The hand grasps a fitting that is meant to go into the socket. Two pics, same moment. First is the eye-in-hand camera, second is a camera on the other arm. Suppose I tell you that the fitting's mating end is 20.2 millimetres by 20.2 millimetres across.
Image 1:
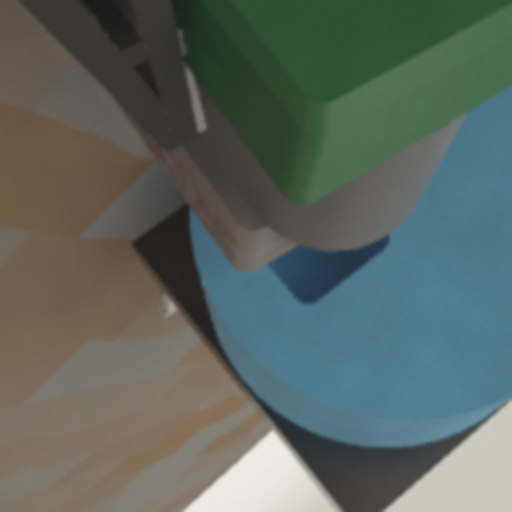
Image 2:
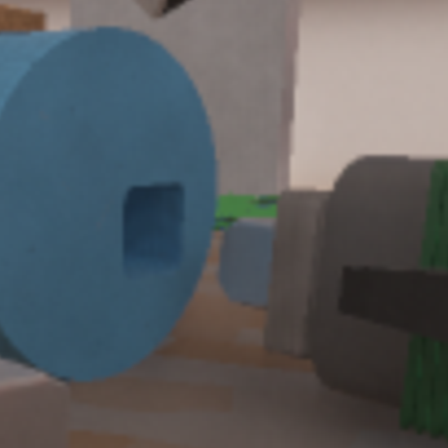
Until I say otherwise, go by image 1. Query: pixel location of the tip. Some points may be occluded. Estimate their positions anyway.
(255, 204)

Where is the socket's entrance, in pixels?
(314, 231)

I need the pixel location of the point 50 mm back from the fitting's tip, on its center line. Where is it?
(286, 31)

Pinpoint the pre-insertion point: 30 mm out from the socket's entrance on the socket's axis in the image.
(321, 169)

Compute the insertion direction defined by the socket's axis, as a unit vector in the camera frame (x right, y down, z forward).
[-0.03, 0.35, 0.94]

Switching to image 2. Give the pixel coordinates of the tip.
(237, 256)

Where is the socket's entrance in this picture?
(153, 230)

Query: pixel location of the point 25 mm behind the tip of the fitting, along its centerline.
(319, 269)

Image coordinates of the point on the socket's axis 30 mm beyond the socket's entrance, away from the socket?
(252, 242)

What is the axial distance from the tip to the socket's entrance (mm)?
18.8 mm

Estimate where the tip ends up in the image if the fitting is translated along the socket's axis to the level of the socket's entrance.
(178, 248)

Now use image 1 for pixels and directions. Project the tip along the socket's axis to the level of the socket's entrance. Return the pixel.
(257, 240)

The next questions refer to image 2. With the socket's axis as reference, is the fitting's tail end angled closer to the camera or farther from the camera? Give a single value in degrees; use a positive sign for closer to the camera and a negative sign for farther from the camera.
7

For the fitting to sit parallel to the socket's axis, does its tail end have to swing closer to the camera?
No

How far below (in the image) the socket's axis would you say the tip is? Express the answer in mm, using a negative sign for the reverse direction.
3.7

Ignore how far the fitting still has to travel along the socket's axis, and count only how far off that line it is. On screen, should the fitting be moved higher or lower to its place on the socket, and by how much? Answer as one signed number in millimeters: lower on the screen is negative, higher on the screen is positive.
+3.7 mm

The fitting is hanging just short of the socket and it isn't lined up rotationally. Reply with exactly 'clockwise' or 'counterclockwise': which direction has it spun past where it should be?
clockwise

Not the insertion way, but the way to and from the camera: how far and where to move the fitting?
10.7 mm closer to the camera

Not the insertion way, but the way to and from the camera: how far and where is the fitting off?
10.7 mm too far from the camera

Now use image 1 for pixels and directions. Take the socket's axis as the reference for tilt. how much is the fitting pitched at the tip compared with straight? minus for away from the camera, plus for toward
+4°

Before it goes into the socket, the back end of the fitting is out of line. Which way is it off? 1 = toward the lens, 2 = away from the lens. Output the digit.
2

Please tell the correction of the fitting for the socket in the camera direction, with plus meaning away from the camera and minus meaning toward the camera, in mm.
+2.1 mm
